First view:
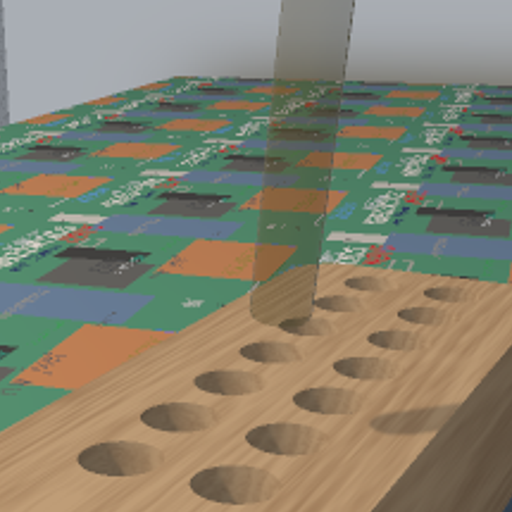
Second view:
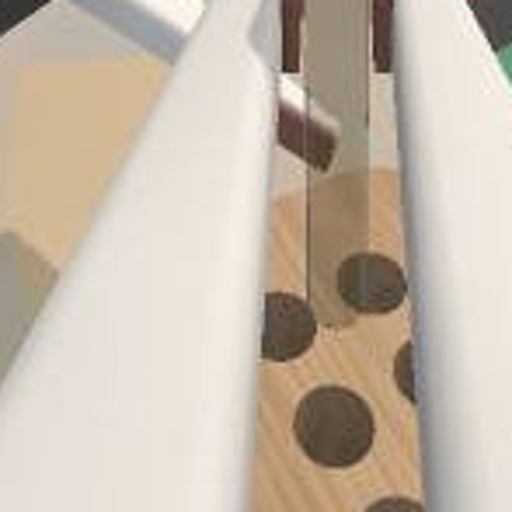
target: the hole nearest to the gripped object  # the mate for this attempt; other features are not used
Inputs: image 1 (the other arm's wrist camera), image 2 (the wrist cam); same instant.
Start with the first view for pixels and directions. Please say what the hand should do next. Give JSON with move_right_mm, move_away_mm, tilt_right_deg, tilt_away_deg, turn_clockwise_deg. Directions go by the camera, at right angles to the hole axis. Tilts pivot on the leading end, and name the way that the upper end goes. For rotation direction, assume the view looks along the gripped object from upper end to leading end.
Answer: {"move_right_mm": 1.9, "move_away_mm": 3.4, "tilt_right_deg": -4, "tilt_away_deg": 4, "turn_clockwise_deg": 0}
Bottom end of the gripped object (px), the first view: [279, 317]
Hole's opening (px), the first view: [287, 438]
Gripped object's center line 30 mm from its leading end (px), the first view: [309, 72]
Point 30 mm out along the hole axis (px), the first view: [299, 221]
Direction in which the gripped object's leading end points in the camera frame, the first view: [-0.06, 0.86, 0.50]
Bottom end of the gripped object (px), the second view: [336, 304]
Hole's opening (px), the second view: [334, 425]
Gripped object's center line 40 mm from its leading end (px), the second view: [336, 70]
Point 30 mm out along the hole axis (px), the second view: [357, 264]
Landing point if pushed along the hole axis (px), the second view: [323, 399]
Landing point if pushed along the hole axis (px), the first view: [273, 447]

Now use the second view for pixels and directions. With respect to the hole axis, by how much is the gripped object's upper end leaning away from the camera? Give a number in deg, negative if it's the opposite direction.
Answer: -1
